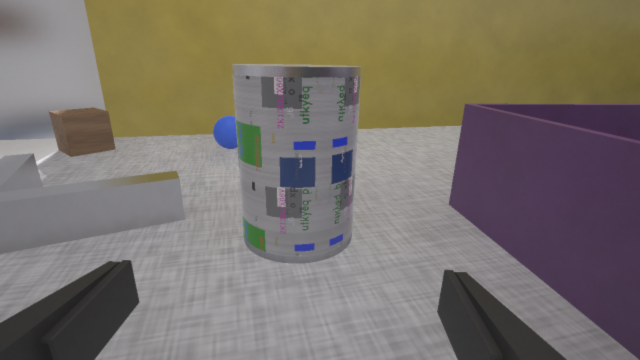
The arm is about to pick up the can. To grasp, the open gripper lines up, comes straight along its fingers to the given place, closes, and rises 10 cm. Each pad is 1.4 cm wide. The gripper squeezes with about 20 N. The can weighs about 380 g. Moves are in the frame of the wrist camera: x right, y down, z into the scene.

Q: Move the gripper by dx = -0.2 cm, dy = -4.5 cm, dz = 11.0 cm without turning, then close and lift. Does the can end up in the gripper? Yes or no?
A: Yes

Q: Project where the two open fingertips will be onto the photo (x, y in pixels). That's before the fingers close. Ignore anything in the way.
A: (233, 151) and (370, 155)

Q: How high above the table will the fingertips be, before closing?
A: 6.0 cm

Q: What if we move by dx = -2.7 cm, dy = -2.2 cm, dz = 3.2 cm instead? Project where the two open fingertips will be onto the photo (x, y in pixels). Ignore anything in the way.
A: (112, 195) and (334, 201)

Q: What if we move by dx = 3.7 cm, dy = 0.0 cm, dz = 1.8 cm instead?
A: (277, 264) and (533, 272)

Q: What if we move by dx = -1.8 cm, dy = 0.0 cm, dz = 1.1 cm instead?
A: (97, 270) and (367, 278)

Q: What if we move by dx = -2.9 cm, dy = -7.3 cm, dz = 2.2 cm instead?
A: (87, 47) and (331, 51)
